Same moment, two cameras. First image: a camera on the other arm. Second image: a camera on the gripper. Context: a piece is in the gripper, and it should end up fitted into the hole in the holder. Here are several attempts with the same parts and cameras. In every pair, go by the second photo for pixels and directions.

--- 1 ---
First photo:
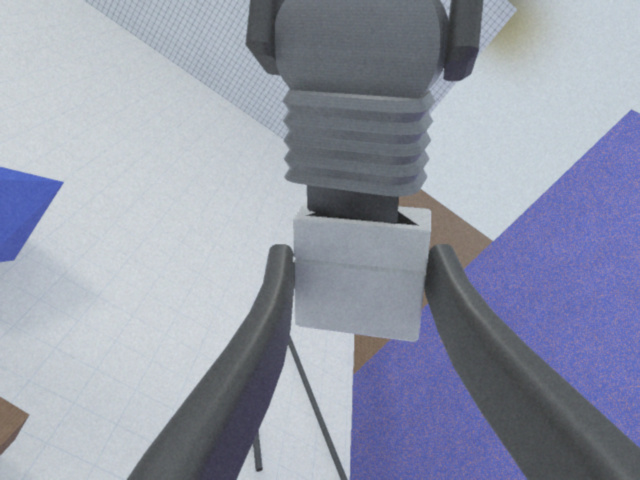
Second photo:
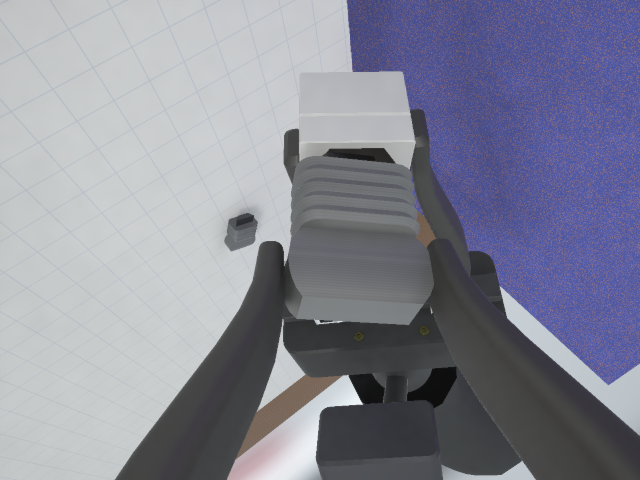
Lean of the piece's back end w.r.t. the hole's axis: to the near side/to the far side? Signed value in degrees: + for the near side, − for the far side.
0

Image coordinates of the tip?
(348, 161)

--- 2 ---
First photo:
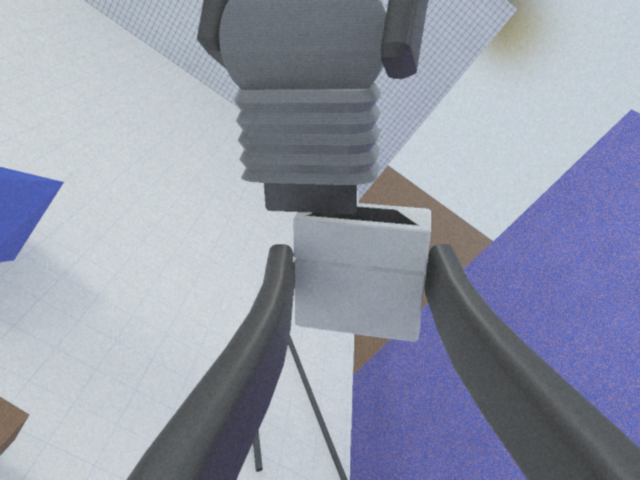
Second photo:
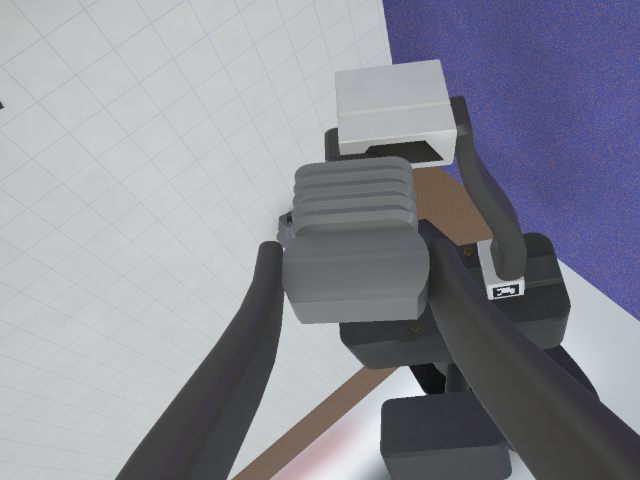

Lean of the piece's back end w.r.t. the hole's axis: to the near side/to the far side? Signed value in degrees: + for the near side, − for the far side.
2

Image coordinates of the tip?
(353, 161)

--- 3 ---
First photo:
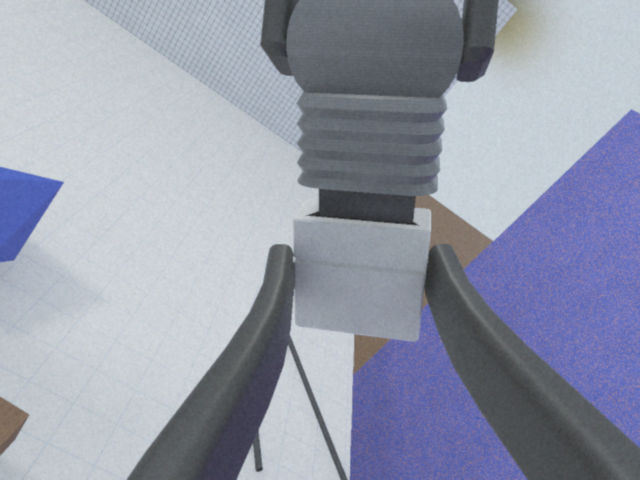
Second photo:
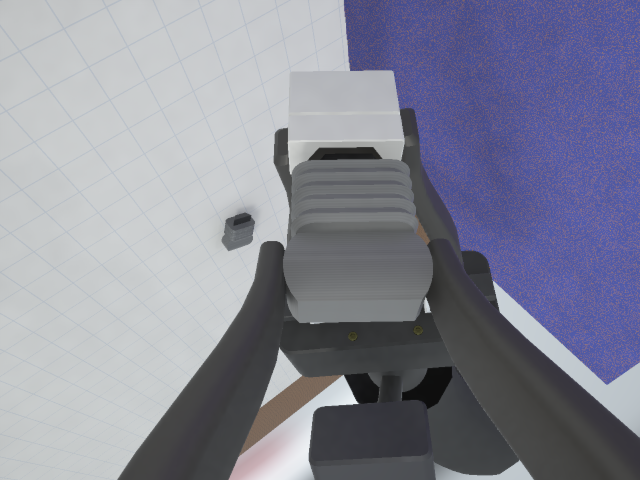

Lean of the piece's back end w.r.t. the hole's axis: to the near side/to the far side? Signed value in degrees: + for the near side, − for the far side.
0

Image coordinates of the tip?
(348, 161)

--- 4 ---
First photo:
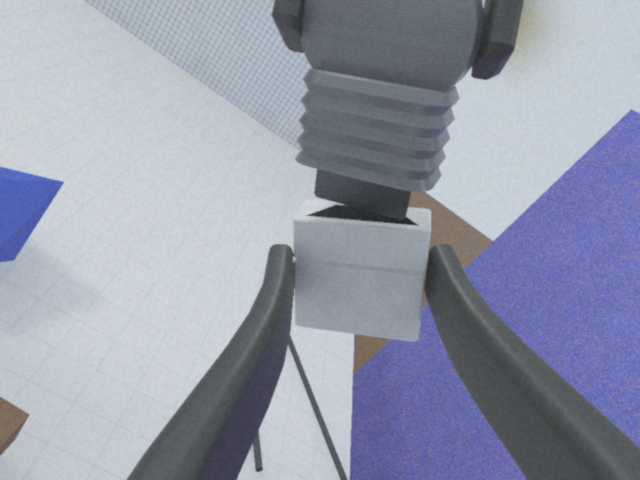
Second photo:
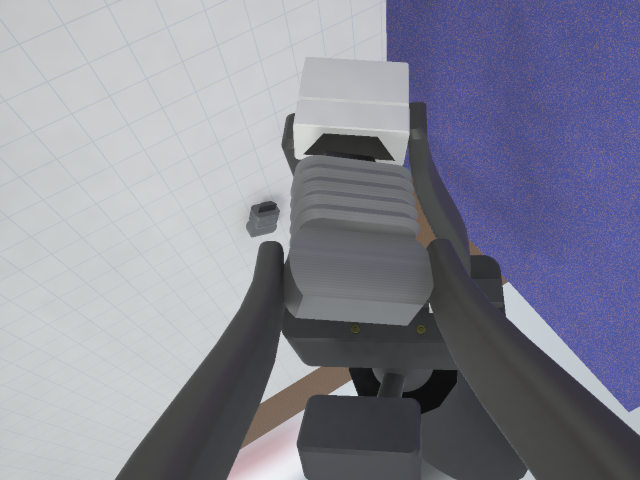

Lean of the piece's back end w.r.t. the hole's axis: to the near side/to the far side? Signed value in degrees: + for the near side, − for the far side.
0

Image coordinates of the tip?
(348, 161)
